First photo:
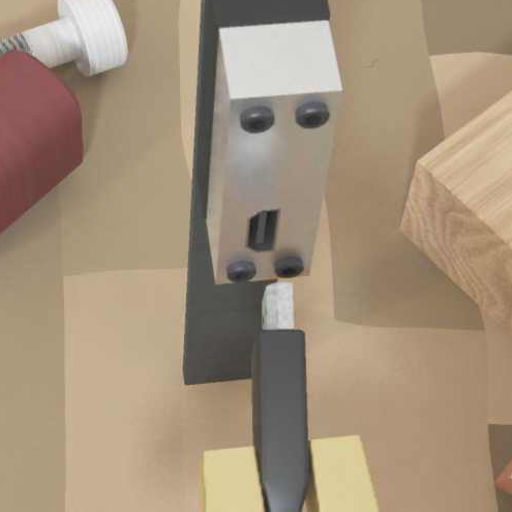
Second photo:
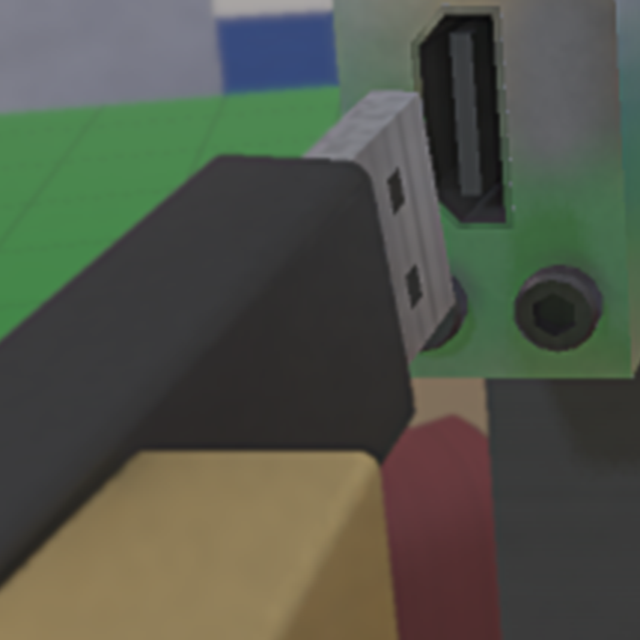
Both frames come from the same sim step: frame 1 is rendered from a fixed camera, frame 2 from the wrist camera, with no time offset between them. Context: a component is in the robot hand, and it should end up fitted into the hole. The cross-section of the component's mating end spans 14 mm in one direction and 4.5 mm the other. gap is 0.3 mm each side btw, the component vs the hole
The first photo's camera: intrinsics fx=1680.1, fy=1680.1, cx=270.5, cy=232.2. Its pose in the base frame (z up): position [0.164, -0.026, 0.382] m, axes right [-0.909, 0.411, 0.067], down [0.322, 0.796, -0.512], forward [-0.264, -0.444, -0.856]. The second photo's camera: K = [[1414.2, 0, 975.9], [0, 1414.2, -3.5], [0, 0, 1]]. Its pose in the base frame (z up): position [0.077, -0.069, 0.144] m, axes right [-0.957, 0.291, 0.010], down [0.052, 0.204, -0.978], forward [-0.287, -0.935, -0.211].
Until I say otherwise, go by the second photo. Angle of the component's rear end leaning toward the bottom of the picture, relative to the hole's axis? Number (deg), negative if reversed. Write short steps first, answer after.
Leading end at [401, 196]
20 mm back along its center line: [195, 431]
If it were straight, that would be at [227, 355]
The difference has a component of 81.9 px toward the bottom of the picture
At about 20.85 px/mm, that's 81.9 / 20.85 = 3.9 mm
Its rear end leans asin(3.9 / 20) = 11° that way, so its leading end points toward the top of the picture
So: 11

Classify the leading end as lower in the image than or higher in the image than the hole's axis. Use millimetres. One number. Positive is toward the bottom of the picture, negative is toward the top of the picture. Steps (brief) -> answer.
Leading end at [401, 196], hole at [461, 119]
Gap along the axis ≈ 12.8 mm
Pushed straight in, it lands at [475, 129]
Its miss has a component of 10.2 px toward the bottom of the picture
Scale that way ≈ 14.45 px/mm
Offset = 10.2 / 14.45 = 0.7 mm
So: 0.7

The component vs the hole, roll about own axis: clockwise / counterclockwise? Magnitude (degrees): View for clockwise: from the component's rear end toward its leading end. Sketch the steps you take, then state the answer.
Across its leading end, its midline runs from [364, 194] to [439, 198]
Matched to the hole, that would run from [364, 194] to [439, 198]
So it's rolled about 0°
So: 0 degrees
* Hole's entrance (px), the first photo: [262, 231]
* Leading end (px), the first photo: [276, 293]
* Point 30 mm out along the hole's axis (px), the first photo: [285, 377]
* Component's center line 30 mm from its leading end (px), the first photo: [280, 456]
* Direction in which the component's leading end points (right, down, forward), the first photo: [-0.02, -0.94, 0.33]
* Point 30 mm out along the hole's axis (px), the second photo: [238, 312]
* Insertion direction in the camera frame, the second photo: [-0.01, -0.21, 0.98]
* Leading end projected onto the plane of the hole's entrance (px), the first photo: [266, 232]
